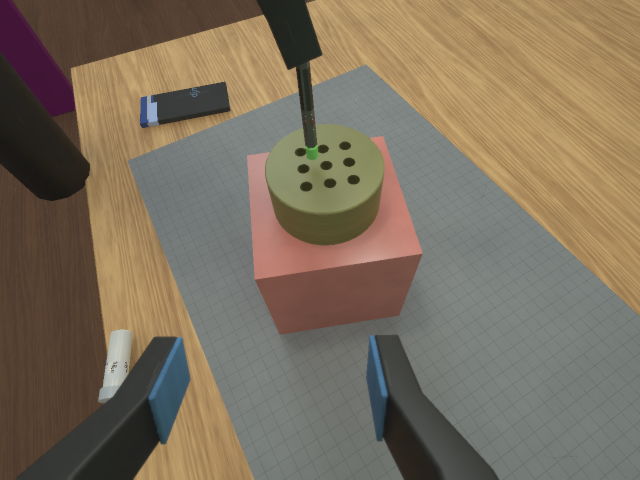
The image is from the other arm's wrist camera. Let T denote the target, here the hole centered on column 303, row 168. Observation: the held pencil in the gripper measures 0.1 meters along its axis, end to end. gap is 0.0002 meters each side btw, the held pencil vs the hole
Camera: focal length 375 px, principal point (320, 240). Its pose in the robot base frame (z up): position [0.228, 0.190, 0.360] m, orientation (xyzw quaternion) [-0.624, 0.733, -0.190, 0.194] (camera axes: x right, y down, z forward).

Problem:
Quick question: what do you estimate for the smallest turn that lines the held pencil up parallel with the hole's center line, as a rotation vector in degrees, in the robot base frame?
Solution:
[0, -11, 0]

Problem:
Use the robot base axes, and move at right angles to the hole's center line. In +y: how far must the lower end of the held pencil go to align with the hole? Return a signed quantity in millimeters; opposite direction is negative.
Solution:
7

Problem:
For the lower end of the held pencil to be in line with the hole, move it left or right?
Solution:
left

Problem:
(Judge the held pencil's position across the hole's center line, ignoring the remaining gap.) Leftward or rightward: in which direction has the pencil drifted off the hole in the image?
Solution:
Rightward

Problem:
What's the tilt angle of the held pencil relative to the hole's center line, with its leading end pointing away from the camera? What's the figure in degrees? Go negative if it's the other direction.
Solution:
-10.8

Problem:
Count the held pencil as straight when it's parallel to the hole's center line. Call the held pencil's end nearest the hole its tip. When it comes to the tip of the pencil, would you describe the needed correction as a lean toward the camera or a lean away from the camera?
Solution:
Away

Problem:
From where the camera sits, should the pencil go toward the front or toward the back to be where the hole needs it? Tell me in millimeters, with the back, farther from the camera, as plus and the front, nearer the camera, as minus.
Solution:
-3 mm

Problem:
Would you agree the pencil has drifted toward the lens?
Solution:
No

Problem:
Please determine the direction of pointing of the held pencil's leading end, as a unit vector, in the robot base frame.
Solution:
[-0.19, 0.00, -0.98]

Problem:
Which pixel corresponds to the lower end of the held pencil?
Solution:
(312, 157)

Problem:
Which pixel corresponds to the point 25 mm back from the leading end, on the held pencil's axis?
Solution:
(309, 124)

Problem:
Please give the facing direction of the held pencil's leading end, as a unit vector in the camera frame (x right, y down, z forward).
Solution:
[0.07, 0.67, 0.74]

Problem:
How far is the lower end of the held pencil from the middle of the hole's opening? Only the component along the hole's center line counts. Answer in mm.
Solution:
7 mm

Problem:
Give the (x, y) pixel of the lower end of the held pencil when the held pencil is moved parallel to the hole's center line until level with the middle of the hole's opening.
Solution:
(313, 164)

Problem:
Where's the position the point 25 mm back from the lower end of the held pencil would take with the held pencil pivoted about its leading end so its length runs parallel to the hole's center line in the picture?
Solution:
(310, 129)
